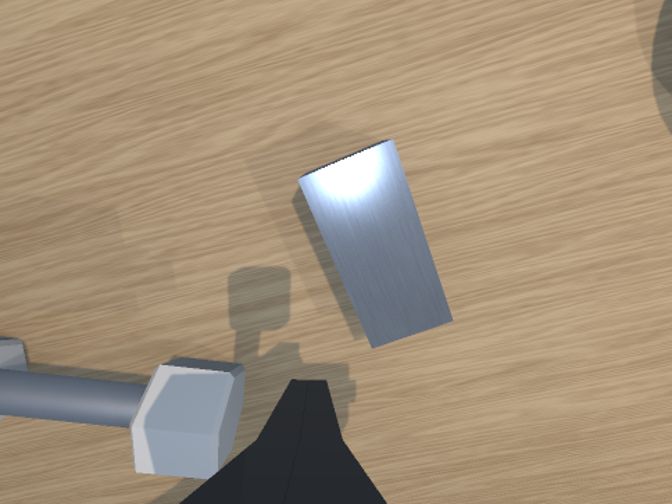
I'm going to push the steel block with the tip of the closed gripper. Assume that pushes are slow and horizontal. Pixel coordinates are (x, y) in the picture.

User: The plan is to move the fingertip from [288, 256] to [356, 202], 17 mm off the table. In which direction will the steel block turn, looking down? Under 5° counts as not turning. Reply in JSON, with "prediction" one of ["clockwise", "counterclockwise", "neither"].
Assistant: {"prediction": "clockwise"}
